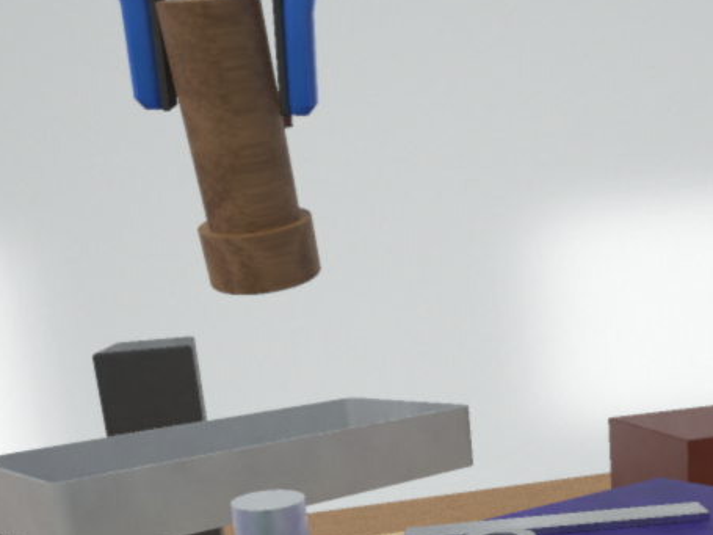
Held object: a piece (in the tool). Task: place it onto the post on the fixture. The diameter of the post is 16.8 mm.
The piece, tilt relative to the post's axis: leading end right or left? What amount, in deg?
right, 6°

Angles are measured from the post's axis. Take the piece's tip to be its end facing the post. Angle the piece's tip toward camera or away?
toward

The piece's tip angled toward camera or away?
away

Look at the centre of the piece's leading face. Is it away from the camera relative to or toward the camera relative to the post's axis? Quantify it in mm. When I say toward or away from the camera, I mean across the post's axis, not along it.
away, 2.6 mm

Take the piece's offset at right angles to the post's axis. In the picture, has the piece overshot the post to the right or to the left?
It has overshot to the right.

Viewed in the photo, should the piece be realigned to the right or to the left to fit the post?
Left
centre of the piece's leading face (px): [266, 276]
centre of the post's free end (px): [267, 499]
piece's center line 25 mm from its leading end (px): [241, 156]
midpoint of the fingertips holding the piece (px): [228, 110]
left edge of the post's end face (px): [230, 503]

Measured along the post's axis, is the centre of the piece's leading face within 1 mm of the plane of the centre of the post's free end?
no
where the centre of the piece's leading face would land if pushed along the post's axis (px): [290, 494]
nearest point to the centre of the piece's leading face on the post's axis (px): [242, 278]
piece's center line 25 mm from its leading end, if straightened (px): [253, 153]
